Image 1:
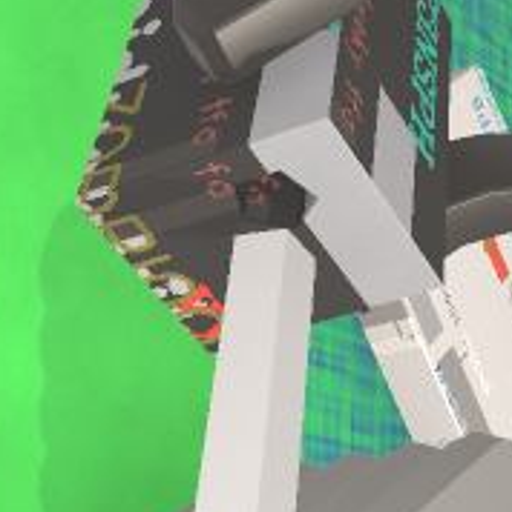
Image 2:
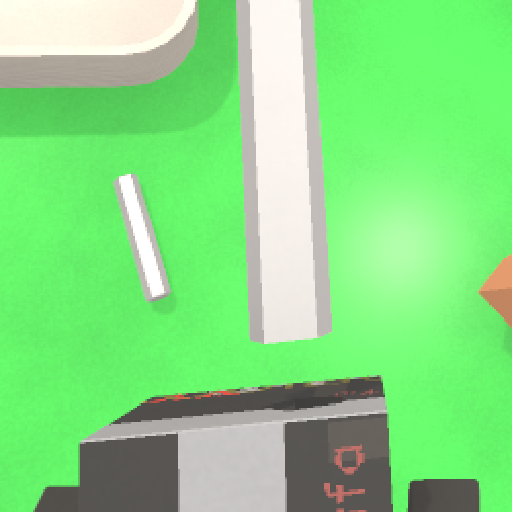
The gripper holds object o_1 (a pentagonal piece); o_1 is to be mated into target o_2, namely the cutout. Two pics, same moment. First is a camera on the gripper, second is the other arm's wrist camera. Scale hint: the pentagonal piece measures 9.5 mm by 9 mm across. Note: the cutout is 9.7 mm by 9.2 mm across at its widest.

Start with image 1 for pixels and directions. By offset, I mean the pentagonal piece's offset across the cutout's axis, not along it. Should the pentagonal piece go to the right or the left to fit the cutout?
It should go to the left.
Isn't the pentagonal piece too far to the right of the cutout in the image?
Yes
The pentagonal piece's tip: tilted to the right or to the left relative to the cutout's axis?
left
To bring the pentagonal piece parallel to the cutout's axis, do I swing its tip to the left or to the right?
right
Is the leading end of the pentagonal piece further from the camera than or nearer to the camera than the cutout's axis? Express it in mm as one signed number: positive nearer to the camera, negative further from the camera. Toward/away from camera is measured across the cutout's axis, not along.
-1.3
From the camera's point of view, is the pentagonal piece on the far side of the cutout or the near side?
The far side
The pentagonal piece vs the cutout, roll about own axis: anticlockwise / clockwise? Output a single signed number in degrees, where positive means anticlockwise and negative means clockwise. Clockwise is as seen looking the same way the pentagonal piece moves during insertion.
-14
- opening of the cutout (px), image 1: (274, 201)
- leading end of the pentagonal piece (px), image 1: (270, 256)
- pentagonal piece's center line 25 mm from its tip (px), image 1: (248, 451)
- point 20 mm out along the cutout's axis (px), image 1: (250, 340)
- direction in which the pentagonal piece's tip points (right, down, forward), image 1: [-0.03, -0.62, 0.79]
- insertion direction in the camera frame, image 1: [0.01, -0.62, 0.79]
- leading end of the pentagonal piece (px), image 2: (291, 337)
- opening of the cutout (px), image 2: (306, 403)
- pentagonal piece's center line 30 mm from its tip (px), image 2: (278, 79)
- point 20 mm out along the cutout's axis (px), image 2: (299, 222)
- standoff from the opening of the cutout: 7.2 mm
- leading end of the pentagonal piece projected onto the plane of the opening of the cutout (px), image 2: (293, 404)
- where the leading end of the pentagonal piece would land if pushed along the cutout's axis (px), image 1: (278, 209)
